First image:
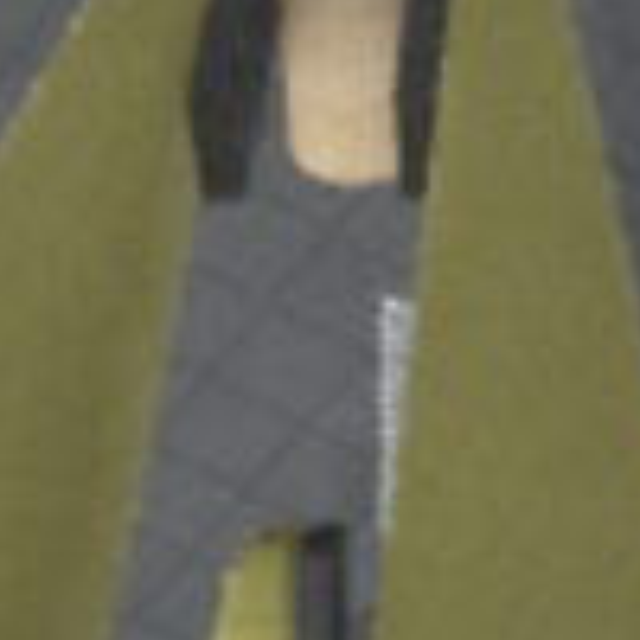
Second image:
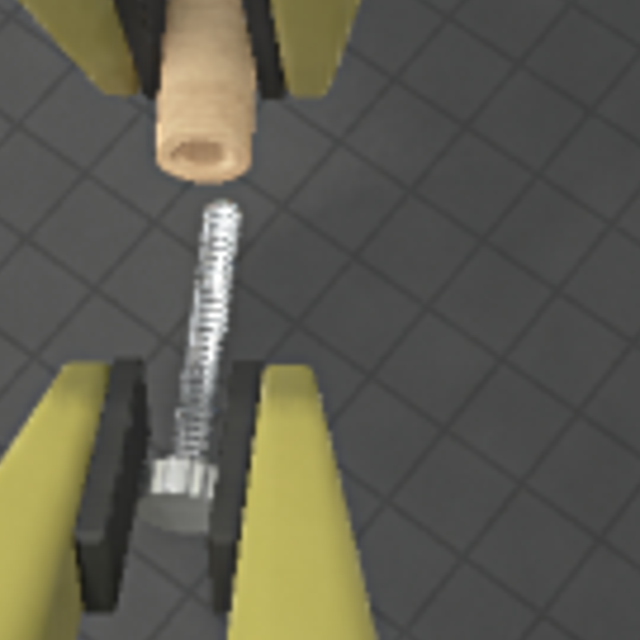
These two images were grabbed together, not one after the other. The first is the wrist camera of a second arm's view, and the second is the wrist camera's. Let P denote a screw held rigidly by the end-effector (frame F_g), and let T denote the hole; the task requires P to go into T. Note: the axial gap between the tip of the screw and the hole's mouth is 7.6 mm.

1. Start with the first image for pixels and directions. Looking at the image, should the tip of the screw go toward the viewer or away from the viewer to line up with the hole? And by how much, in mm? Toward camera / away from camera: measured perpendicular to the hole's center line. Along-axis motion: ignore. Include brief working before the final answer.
The first image: tip at (407, 291), hole at (362, 142)
The second image: tip at (223, 210), hole at (203, 157)
Let g be the gap along the axis, d the offset away from the first image's camera, and s the offset to the right in the first image
s ≈ 2.0 mm
In the first image it looks 8.8 mm out along the axis: 0.84 g - 0.55 d = 8.8
In the second image it looks 4.1 mm out along the axis: 0.85 g + 0.52 d = 4.1
Solving: g = 7.6 mm, d = -4.5 mm
Answer: Away, 4.5 mm

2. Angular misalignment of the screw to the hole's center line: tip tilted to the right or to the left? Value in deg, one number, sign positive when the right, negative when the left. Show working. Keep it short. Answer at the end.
Tip at (407, 291)
10 mm back along its center line: (405, 434)
If it were straight, that would be at (415, 426)
The difference has a component of 10.6 px to the left
At about 16.84 px/mm, that's 10.6 / 16.84 = 0.6 mm
Its back end leans asin(0.6 / 10) = 3° that way, so its tip points to the right
Answer: +3
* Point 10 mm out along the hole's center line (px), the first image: (372, 282)
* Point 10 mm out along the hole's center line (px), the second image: (196, 260)
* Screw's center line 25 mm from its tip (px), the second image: (186, 482)
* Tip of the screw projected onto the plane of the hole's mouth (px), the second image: (228, 131)
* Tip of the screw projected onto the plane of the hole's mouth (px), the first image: (400, 183)

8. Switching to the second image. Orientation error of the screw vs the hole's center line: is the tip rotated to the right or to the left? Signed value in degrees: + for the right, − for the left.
+4

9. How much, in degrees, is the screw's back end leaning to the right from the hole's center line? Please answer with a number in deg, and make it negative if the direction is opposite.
-4
